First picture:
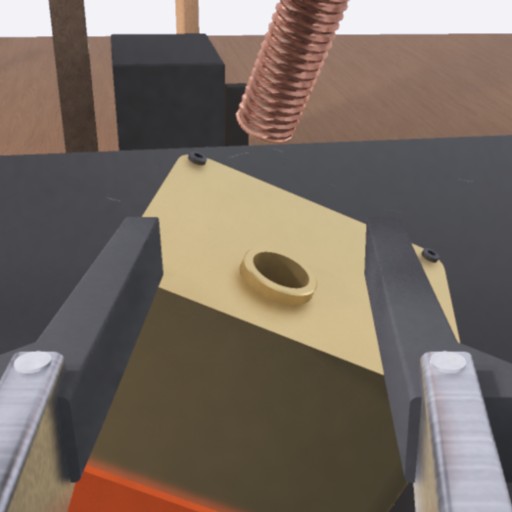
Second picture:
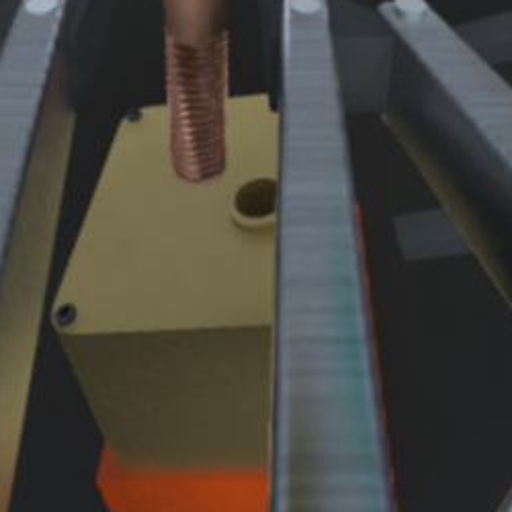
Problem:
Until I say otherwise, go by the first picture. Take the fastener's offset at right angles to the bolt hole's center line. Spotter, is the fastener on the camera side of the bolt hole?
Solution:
No
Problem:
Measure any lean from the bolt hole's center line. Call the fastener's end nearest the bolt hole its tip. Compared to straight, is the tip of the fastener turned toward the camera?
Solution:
No
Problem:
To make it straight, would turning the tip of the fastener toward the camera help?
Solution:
Yes
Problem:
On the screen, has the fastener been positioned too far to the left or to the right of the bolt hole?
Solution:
It has been positioned too far to the left.
